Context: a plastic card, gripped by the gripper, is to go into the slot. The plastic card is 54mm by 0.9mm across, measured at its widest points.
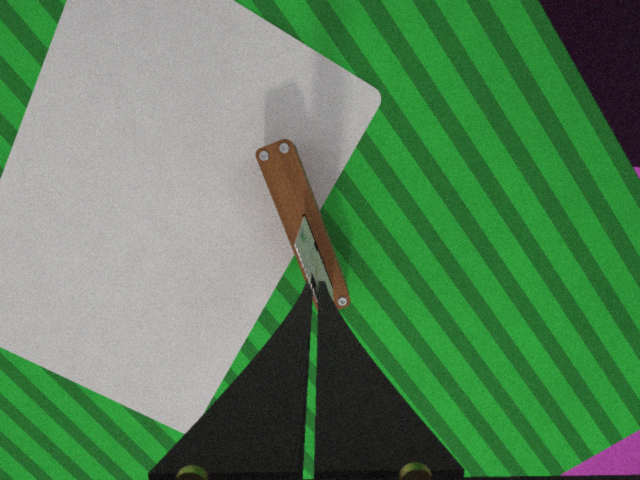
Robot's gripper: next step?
It's lined up and straight, so push it straight in.

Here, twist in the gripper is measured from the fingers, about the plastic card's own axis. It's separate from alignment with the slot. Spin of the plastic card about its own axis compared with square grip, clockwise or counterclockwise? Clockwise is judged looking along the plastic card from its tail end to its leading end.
counterclockwise
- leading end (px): (318, 252)
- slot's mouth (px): (318, 252)
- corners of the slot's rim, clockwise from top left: (301, 215), (305, 213), (333, 288), (330, 289)
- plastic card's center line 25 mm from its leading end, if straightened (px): (317, 262)
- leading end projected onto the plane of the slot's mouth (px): (318, 252)
